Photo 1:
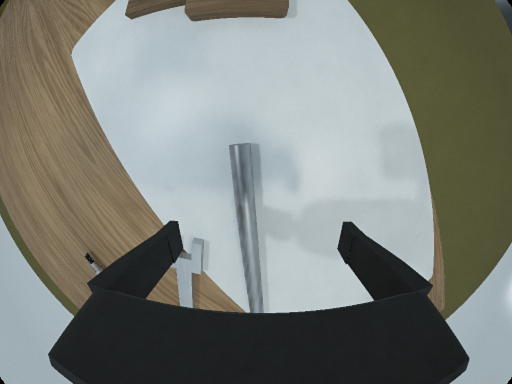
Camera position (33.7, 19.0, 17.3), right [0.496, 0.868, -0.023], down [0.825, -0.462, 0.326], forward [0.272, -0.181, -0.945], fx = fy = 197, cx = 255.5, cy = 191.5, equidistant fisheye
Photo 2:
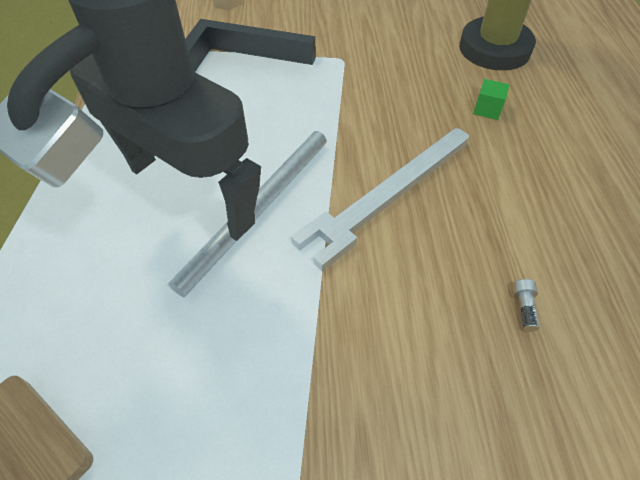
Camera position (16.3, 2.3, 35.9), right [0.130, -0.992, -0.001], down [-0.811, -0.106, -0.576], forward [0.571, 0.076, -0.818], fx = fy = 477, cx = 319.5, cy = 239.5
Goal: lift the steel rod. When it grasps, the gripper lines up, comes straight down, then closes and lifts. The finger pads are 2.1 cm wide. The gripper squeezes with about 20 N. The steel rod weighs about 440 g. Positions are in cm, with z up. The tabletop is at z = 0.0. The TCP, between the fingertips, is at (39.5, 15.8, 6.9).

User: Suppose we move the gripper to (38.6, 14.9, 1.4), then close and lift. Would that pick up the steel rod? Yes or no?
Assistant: No

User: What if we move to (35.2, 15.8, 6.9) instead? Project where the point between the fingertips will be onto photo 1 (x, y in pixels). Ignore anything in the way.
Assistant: (223, 180)

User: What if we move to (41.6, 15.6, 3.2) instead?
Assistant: (271, 233)

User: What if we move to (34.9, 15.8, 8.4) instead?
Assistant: (214, 183)

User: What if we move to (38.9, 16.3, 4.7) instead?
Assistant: (262, 212)

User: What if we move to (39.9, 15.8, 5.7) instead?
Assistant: (263, 233)

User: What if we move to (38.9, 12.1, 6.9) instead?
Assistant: (208, 252)

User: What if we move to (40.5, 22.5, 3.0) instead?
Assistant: (339, 184)

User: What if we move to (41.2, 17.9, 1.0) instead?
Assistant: (290, 207)
